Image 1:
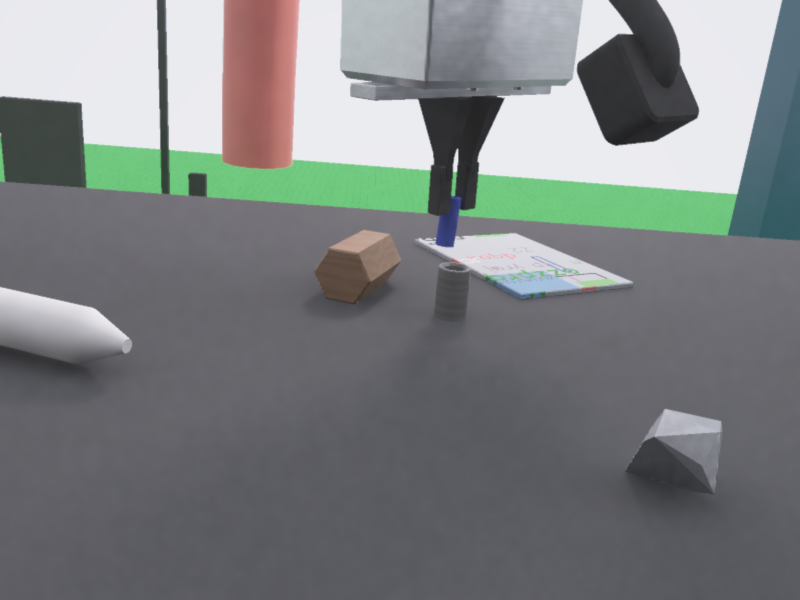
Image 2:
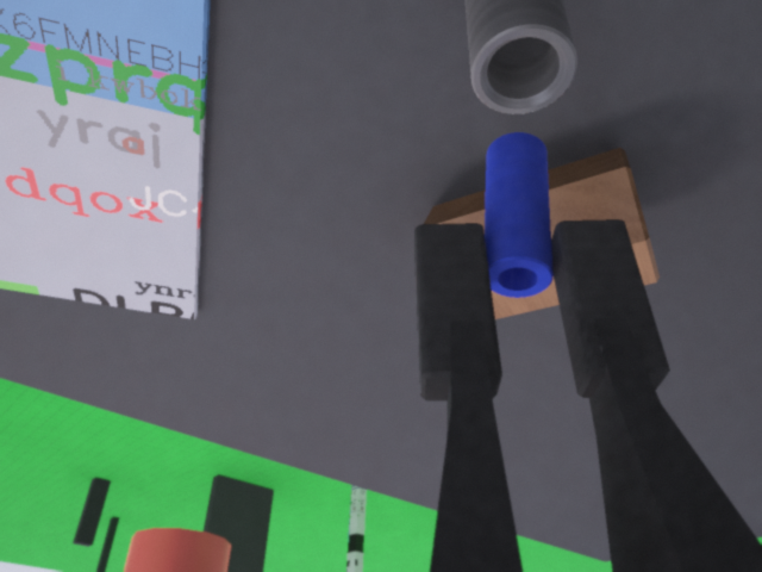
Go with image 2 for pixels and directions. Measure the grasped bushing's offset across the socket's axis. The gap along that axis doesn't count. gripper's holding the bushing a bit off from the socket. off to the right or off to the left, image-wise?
to the left
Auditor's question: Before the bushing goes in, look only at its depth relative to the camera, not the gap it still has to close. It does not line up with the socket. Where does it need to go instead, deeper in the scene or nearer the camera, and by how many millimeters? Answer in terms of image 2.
Nearer the camera, 8.5 mm
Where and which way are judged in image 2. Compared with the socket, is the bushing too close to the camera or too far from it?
Too far
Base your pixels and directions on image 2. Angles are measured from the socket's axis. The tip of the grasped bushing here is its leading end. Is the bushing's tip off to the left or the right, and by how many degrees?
The right, 5°
